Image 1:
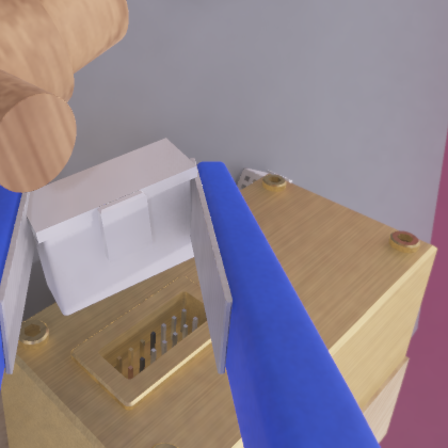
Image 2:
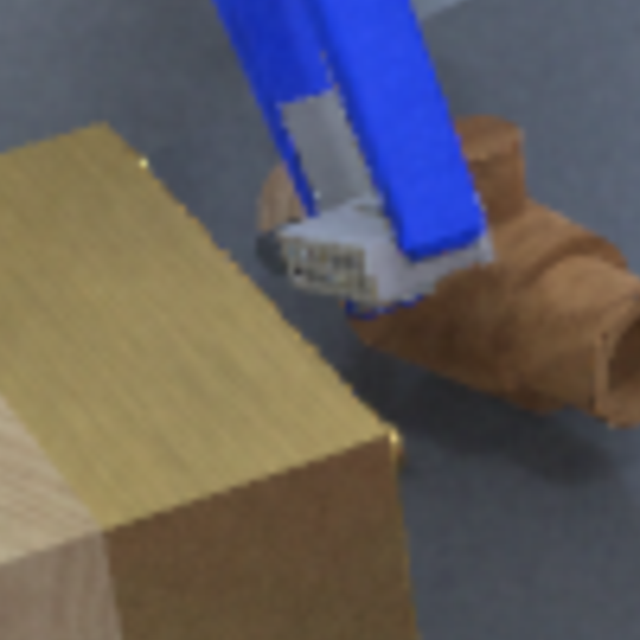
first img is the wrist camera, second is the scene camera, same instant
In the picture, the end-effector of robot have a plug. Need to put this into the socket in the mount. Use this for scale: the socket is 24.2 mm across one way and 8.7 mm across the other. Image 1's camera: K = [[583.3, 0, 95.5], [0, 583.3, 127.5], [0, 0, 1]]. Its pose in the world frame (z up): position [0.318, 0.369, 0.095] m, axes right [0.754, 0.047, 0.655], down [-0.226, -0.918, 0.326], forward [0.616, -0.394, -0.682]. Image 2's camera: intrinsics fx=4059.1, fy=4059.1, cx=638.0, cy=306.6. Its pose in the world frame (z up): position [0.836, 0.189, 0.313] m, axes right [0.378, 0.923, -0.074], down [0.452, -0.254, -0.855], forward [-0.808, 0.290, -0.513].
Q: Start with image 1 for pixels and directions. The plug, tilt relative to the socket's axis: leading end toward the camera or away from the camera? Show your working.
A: Leading end at [121, 269]
10 mm back along its center line: [113, 224]
If it were straight, that would be at [121, 219]
The difference has a component of 4.6 px toward the camera
At about 3.8 px/mm, that's 4.6 / 3.8 = 1.2 mm
Its rear end leans asin(1.2 / 10) = 7° that way, so its leading end points away from the camera
So: Away
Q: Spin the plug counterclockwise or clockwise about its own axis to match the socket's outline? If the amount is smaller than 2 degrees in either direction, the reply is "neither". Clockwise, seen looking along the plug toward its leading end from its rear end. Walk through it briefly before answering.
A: Across its leading end, its midline runs from [54, 299] to [184, 240]
Matched to the socket, that would run from [66, 313] to [171, 229]
So it's rolled about 17° clockwise
So: Counterclockwise
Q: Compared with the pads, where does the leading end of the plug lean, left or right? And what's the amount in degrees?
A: Right, 7 degrees
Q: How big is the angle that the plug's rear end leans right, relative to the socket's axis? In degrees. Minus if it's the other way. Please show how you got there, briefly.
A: Leading end at [121, 269]
10 mm back along its center line: [113, 224]
If it were straight, that would be at [121, 219]
The difference has a component of 7.4 px left
At about 6.4 px/mm, that's 7.4 / 6.4 = 1.2 mm
Its rear end leans asin(1.2 / 10) = 7° that way, so its leading end points right
So: -7
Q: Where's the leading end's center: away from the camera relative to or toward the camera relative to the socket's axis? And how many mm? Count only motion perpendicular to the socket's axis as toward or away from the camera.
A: Toward, 7.6 mm
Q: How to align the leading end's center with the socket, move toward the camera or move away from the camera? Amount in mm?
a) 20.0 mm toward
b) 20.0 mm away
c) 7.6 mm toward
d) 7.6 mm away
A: d
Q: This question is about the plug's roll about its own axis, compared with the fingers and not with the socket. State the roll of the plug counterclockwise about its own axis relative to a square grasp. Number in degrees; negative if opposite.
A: 25
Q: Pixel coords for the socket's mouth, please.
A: [159, 331]
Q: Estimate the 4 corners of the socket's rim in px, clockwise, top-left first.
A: [96, 351], [184, 290], [217, 312], [129, 381]
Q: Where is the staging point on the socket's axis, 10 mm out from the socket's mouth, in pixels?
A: [160, 291]
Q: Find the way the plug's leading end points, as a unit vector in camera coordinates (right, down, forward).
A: [0.15, 0.83, 0.54]
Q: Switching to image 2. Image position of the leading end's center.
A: [326, 268]
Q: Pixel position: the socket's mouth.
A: [209, 351]
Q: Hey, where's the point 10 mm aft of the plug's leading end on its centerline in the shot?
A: [387, 242]
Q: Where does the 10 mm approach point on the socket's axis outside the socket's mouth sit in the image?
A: [279, 329]
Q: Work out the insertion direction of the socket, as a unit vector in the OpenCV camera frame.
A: [-0.88, 0.29, -0.36]
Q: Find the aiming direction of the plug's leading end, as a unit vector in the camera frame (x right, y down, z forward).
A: [-0.79, 0.36, -0.49]
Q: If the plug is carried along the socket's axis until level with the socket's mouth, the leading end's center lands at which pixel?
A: [179, 315]
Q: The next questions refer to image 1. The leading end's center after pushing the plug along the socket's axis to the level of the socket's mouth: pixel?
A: [122, 361]
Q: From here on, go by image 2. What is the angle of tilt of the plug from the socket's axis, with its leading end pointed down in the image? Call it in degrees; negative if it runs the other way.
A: 5
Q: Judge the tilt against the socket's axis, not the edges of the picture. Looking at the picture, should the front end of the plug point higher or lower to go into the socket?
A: higher
